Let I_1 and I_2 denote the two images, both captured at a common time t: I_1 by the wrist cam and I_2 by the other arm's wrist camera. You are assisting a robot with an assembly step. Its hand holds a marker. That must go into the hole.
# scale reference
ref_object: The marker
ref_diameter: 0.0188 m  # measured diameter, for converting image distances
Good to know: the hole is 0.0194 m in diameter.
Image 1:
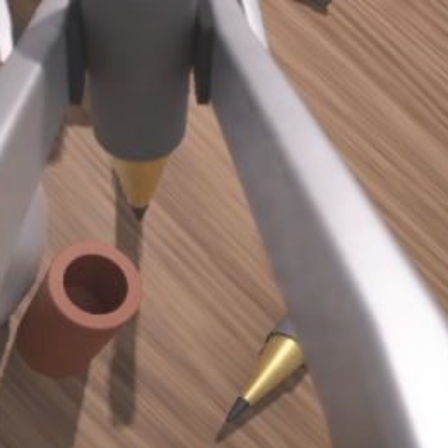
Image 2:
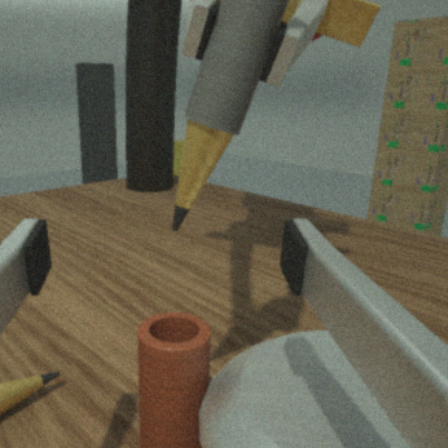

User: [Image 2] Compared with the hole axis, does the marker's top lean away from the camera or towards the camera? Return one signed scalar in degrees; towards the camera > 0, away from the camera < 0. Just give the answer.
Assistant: +2
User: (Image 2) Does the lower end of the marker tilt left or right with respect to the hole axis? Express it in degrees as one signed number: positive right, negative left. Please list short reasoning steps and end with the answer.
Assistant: Lower end at (174, 230)
50 mm back along its center line: (224, 89)
If it were straight, that would be at (175, 80)
The difference has a component of 48.6 px right
At about 3.16 px/mm, that's 48.6 / 3.16 = 15.4 mm
Its top leans asin(15.4 / 50) = 18° that way, so its lower end points left
Final answer: -18
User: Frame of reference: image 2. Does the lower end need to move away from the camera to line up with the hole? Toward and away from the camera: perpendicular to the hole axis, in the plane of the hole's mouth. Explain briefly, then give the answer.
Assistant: Image 2: lower end at (174, 230), hole at (174, 329)
Image 1: lower end at (139, 217), hole at (95, 283)
Let g be the gap along the axis, d the offset away from image 2's camera, and s the offset to the right in image 2
s ≈ -0.1 mm
In image 2 it looks 34.2 mm out along the axis: 0.86 g + 0.5 d = 34.2
In image 1 it looks 19.4 mm out along the axis: 0.46 g - 0.72 d - 0.52 s = 19.4
Solving: g = 40.4 mm, d = -1.1 mm
Final answer: Yes
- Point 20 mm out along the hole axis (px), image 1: (115, 255)
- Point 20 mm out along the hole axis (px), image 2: (174, 281)
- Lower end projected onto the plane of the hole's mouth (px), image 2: (173, 330)
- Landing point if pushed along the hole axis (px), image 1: (95, 280)
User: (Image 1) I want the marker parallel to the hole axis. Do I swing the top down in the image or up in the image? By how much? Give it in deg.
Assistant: 0°
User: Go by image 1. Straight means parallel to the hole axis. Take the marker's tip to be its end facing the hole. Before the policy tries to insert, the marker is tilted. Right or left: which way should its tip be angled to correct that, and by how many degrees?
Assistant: Left, 18 degrees
